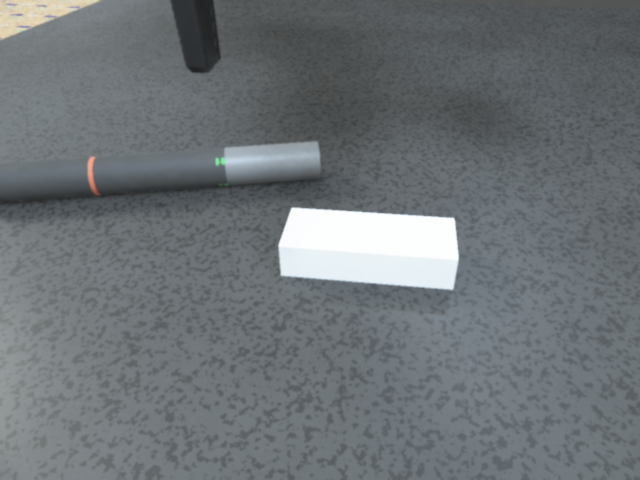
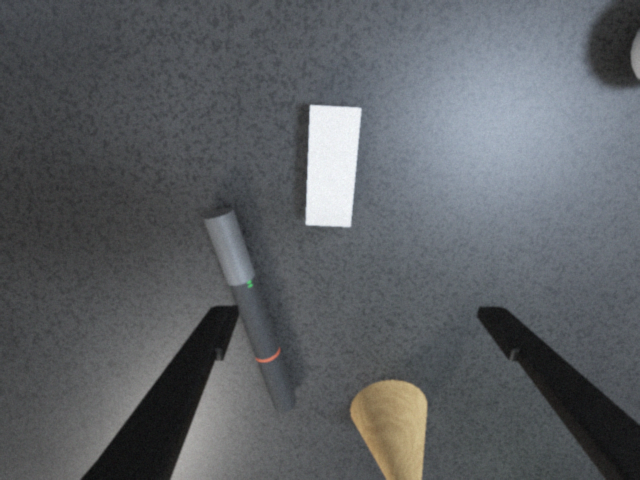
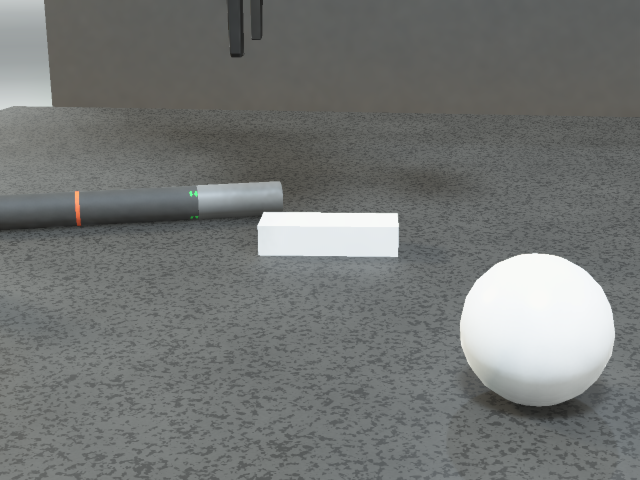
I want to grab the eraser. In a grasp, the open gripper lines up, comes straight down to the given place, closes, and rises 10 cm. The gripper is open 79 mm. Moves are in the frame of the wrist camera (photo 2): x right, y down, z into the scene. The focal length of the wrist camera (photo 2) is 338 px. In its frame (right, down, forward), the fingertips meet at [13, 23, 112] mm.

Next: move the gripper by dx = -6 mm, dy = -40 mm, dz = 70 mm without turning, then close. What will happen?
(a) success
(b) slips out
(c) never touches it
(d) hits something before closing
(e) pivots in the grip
a

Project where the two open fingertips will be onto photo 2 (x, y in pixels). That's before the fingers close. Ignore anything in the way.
[259, 208] and [405, 209]
